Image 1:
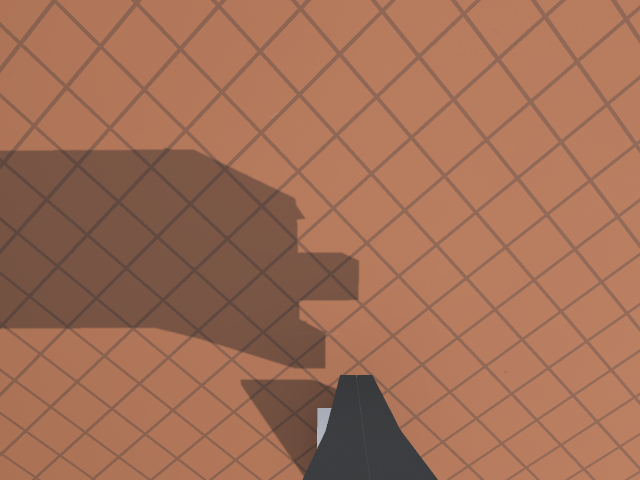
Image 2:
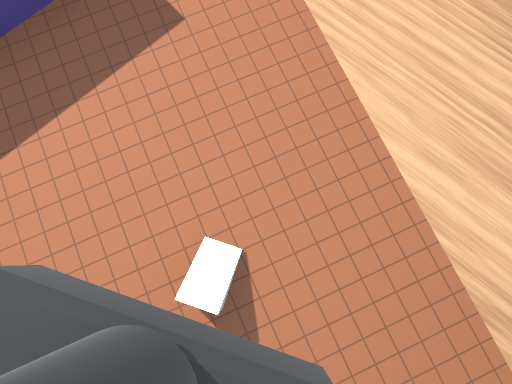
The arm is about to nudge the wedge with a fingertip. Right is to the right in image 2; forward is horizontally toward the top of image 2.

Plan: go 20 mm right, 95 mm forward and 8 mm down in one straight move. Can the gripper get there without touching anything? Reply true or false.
false
